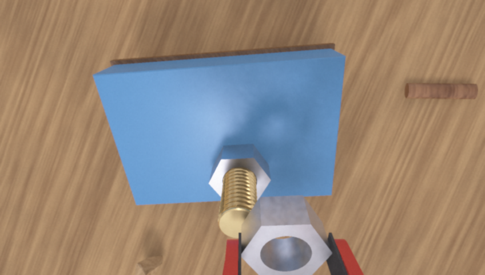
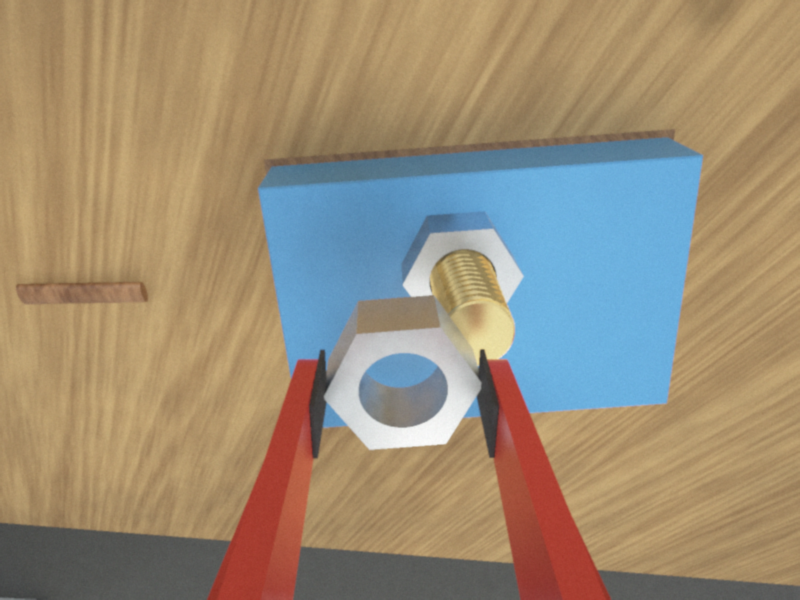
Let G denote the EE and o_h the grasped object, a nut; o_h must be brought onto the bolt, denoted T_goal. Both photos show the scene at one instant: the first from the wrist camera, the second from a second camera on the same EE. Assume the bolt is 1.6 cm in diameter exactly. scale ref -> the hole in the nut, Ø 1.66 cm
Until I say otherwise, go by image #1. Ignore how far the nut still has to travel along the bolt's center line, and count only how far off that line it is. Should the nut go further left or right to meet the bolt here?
left
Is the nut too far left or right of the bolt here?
right
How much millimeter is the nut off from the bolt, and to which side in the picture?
16.2 mm to the right
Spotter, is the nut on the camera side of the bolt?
Yes
